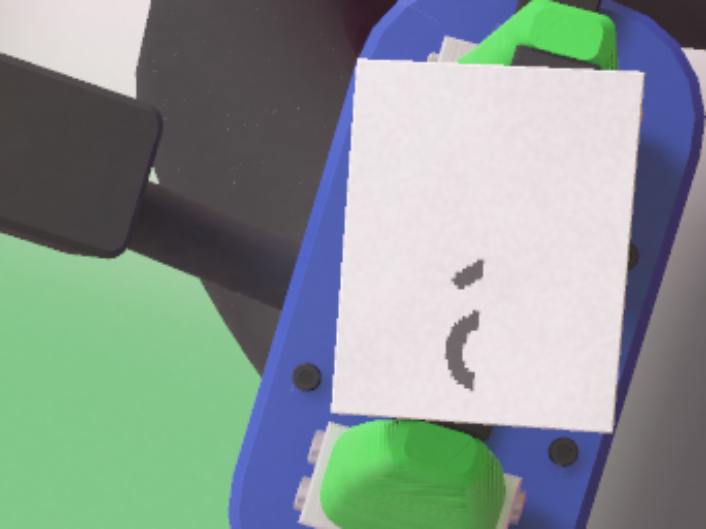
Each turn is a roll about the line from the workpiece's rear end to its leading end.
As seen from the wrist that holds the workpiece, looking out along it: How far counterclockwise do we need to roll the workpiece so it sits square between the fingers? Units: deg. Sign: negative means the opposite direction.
12
